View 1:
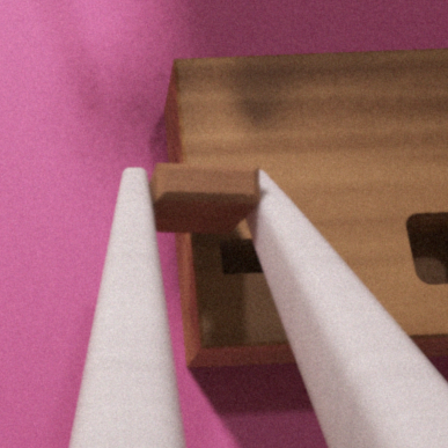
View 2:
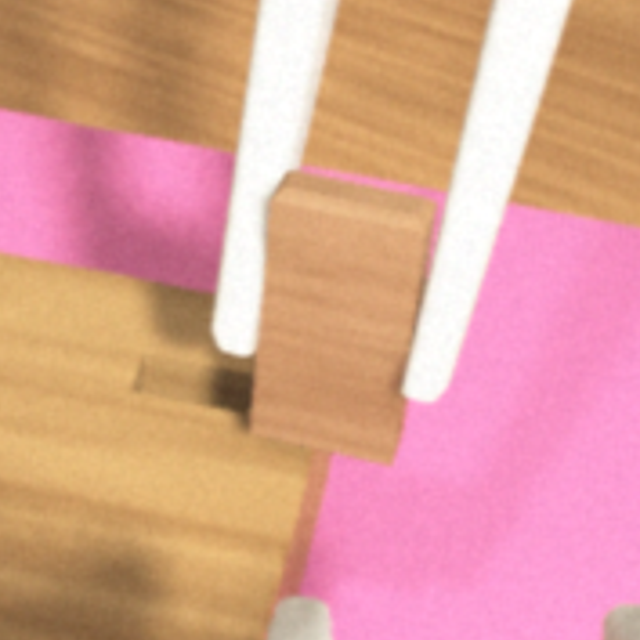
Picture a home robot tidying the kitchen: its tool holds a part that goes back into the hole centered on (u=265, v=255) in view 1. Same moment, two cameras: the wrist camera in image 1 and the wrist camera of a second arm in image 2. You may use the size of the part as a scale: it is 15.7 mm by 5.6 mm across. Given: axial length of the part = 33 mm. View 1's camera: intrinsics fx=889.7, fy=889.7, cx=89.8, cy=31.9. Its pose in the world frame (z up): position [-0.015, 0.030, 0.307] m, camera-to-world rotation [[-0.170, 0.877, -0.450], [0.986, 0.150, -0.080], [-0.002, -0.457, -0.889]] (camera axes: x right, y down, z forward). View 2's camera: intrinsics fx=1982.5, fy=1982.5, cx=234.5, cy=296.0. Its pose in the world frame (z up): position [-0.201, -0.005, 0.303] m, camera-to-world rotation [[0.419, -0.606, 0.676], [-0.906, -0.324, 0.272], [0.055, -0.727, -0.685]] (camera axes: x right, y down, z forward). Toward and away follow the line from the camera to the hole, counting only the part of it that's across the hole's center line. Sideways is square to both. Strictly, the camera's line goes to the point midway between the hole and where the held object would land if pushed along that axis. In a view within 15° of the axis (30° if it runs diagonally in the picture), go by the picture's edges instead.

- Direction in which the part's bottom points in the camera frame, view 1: [-0.02, 0.37, 0.93]
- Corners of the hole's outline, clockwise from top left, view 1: (219, 239), (307, 236), (312, 270), (222, 274)
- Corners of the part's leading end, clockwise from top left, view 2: (270, 416), (390, 445), (383, 465), (262, 436)
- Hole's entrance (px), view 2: (208, 385)
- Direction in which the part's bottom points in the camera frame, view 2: [-0.06, 0.79, 0.61]
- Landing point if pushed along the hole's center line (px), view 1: (183, 221)
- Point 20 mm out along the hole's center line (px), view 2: (216, 253)
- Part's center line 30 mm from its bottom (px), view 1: (207, 184)

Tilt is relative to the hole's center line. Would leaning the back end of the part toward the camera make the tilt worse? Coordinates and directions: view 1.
Yes

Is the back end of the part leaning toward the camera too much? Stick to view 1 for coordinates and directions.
Yes
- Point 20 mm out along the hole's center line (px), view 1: (286, 226)
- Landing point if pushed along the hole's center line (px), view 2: (324, 455)
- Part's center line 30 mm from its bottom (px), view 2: (352, 213)

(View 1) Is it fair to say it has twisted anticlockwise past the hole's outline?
No
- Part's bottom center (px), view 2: (326, 440)
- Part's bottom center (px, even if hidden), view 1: (184, 218)

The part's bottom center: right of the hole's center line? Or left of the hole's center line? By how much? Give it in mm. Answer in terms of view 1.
Left, 16.0 mm

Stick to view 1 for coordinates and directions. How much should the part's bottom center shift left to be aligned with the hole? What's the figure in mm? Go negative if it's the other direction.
-16.0

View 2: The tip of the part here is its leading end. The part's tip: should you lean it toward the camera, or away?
away

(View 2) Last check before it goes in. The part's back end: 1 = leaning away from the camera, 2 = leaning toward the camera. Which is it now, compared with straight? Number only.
1
